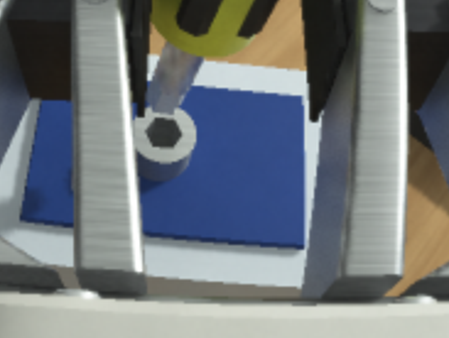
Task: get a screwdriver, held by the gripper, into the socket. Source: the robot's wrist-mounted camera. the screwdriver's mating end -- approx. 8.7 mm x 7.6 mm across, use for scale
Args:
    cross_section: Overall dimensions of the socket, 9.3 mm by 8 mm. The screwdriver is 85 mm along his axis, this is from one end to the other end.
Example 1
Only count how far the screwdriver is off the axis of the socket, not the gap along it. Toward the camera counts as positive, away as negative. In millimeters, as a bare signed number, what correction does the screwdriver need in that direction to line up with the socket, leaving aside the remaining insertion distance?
2.0
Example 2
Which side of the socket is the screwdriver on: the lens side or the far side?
the far side
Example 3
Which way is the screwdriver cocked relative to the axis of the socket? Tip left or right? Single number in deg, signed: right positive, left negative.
-6.4
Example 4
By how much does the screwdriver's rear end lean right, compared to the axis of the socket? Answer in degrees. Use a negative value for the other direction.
6.4
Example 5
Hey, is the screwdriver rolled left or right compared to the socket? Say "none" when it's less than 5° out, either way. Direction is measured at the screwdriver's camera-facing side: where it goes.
none
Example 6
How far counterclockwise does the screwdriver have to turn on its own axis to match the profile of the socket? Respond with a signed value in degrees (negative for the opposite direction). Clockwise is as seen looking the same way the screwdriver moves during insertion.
-1.4
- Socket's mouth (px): (163, 132)
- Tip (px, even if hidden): (163, 100)
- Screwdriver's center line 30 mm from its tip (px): (195, 27)
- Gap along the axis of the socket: 11.9 mm
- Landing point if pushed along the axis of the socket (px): (158, 123)
